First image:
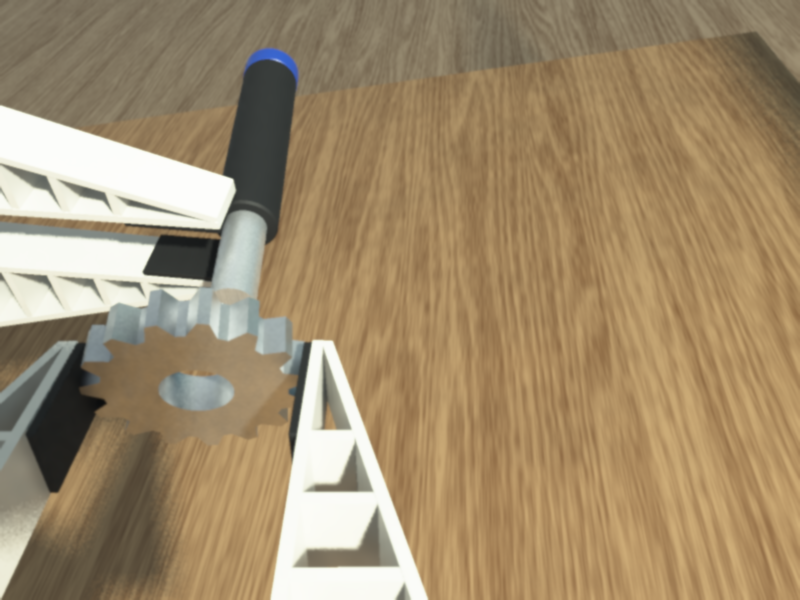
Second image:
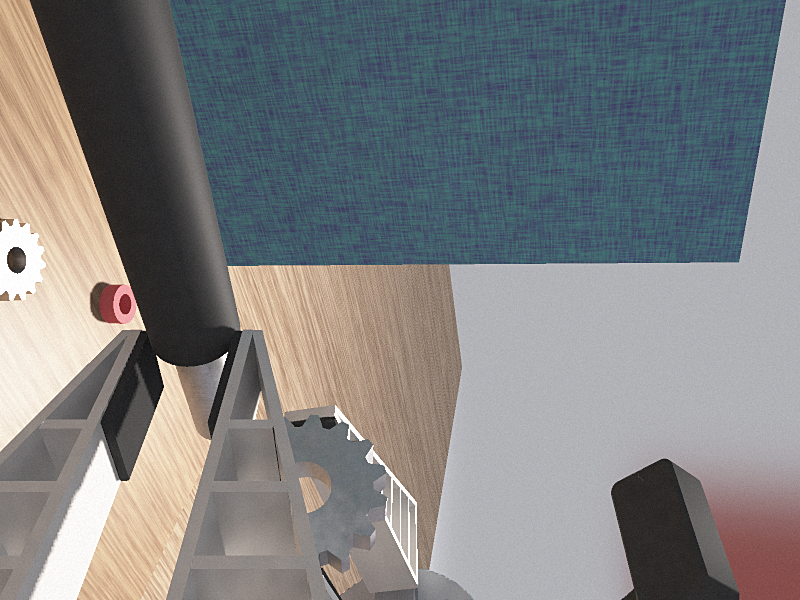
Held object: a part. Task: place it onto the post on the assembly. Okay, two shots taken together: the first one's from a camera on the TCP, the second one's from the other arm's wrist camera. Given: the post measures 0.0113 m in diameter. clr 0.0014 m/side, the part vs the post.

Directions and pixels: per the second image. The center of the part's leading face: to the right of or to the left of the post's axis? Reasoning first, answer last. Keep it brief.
Leading end at (303, 486), post at (220, 419)
Gap along the axis ≈ 28.0 mm
Pushed straight on, it lands at (291, 419)
Its miss has a component of 69.1 px to the right
Scale that way ≈ 4.61 px/mm
Offset = 69.1 / 4.61 = 15.0 mm
Answer: right

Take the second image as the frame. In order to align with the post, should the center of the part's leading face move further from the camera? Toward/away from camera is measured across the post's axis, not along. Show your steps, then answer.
The second image: leading end at (303, 486), post at (220, 419)
The first image: leading end at (200, 356), post at (232, 304)
Let g be the gap along the axis, d the offset away from the second image's camera, and s the offset to the right in the second image
s ≈ 15.0 mm
In the second image it looks 22.0 mm out along the axis: 0.62 g - 0.78 d + 0.06 s = 22.0
In the first image it looks -4.4 mm across the axis (right is positive): 1.0 d + 0.03 s = -4.4
Solving: g = 27.9 mm, d = -4.9 mm
Answer: yes

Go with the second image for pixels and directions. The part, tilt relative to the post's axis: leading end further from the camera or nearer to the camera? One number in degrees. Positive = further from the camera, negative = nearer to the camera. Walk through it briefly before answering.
Leading end at (303, 486)
10 mm back along its center line: (305, 505)
If it were straight, that would be at (306, 507)
The difference has a component of 2.7 px further from the camera
At about 3.42 px/mm, that's 2.7 / 3.42 = 0.8 mm
Its tail end leans asin(0.8 / 10) = 5° that way, so its leading end points nearer to the camera
Answer: -5
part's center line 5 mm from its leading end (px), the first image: (198, 377)
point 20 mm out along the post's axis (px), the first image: (220, 371)
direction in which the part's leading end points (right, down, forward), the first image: [-0.09, -0.77, 0.64]
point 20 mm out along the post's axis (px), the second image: (234, 469)
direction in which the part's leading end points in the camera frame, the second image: [0.04, -0.66, -0.75]
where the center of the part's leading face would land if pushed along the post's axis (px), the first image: (219, 257)
